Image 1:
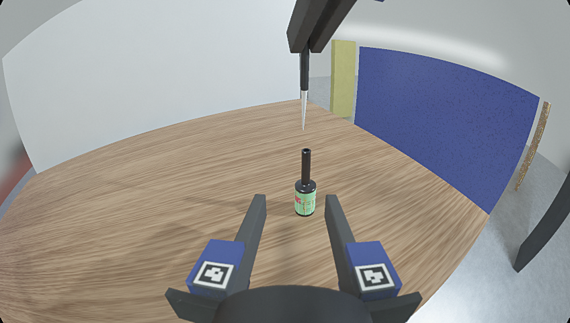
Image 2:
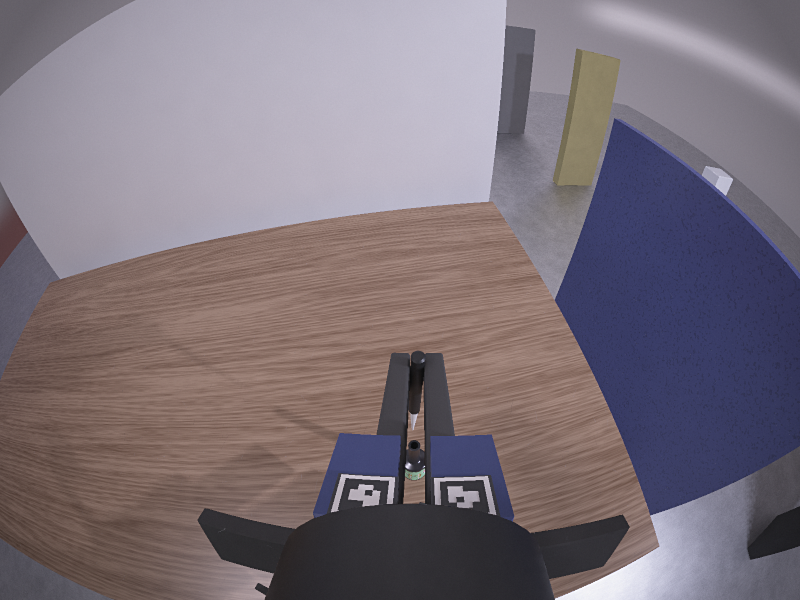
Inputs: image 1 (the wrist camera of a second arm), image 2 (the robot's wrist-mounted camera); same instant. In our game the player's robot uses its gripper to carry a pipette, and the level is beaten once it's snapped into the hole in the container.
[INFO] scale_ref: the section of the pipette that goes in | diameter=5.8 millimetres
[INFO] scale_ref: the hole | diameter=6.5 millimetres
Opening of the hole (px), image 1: [306, 150]
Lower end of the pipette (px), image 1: [302, 130]
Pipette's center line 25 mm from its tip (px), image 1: [303, 106]
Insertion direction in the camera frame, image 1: [0.04, 0.84, 0.54]
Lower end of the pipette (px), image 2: [412, 429]
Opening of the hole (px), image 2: [414, 445]
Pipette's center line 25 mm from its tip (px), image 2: [413, 418]
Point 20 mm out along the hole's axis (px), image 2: [414, 437]
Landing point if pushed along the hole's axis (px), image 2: [412, 437]
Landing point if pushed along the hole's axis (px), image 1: [302, 147]

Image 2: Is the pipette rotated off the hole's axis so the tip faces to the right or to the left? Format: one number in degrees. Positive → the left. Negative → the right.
2

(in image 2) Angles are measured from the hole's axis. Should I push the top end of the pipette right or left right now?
Left

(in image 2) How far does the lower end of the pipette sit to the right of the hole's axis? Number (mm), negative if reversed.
-1.1

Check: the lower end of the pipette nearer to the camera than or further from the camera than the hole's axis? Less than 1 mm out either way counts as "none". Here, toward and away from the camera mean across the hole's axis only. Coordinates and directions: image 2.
Further

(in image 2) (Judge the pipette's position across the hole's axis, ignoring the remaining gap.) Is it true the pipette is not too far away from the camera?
No

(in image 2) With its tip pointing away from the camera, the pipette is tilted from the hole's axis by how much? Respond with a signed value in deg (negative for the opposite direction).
1

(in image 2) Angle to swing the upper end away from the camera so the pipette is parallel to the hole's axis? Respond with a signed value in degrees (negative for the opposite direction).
1

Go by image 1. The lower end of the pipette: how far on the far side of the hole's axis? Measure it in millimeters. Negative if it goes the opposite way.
6.2

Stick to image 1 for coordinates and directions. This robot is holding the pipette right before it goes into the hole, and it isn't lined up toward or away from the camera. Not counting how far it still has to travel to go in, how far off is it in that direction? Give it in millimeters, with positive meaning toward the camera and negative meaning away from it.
-6.2 mm

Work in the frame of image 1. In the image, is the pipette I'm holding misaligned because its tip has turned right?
No
